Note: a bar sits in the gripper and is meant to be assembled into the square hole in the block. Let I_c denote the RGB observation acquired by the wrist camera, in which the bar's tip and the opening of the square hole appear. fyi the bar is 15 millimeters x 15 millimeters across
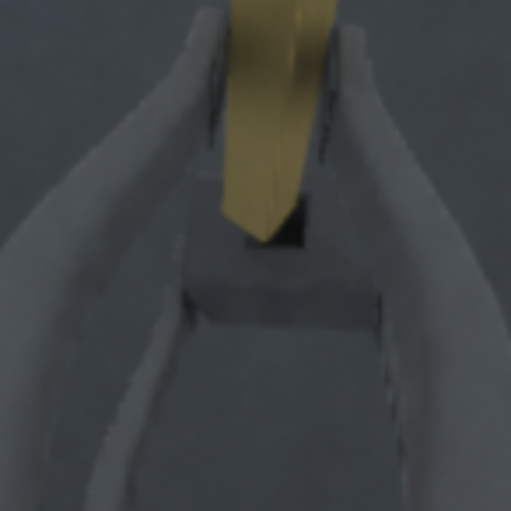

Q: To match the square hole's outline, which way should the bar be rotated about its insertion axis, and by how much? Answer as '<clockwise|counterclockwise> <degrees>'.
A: counterclockwise 31
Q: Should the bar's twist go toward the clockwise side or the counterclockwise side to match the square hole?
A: counterclockwise
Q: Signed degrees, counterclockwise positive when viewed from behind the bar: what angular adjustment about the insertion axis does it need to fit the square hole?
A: +31
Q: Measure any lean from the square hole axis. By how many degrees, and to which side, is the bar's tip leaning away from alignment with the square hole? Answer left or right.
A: 11 degrees, left
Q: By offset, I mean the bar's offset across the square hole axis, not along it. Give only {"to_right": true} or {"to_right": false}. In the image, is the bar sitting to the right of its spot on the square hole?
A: {"to_right": false}
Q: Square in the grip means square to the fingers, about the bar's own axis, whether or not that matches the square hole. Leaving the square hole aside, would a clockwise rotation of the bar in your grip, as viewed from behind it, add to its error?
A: Yes
